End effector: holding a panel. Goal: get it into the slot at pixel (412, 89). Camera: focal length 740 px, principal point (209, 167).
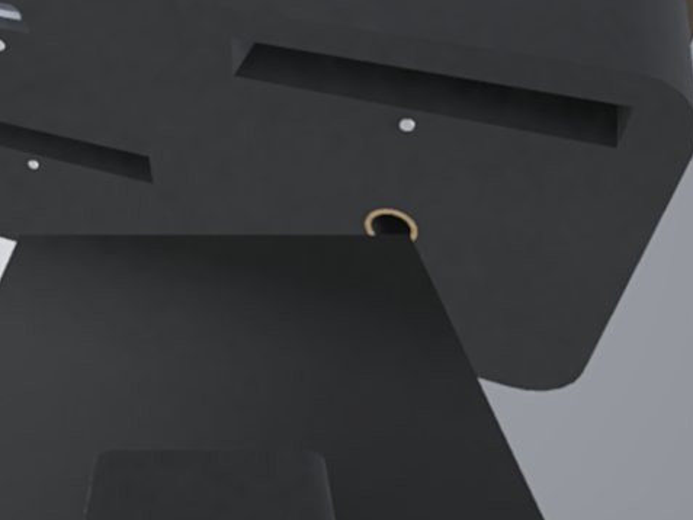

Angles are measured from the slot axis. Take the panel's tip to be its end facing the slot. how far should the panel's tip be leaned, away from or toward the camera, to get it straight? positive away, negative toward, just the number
-23°
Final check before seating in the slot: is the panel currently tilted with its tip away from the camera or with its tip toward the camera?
It is tilted with its tip 23° away from the camera.
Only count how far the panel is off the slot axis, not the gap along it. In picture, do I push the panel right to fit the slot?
Yes
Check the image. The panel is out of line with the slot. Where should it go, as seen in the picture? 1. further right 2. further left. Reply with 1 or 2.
1
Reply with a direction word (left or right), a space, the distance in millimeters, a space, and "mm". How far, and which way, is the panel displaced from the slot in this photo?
left 16 mm
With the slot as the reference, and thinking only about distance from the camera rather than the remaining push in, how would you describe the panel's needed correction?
Closer to the camera
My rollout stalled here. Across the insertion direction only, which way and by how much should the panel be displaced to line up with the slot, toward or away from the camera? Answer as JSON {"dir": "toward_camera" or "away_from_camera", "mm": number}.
{"dir": "toward_camera", "mm": 20}
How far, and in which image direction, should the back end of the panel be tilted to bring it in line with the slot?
17° to the left
